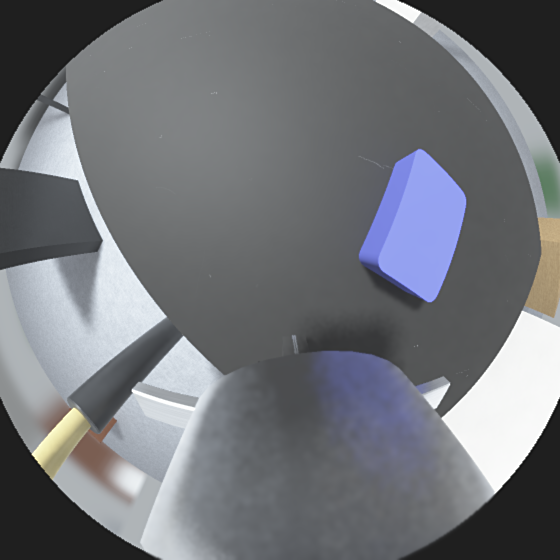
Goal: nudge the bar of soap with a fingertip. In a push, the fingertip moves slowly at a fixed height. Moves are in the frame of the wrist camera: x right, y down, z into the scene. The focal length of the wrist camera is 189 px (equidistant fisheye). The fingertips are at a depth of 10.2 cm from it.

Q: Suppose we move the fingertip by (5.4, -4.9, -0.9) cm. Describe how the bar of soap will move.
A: It slides along with almost no turn.

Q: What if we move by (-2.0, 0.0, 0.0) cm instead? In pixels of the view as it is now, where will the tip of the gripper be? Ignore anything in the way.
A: (258, 343)
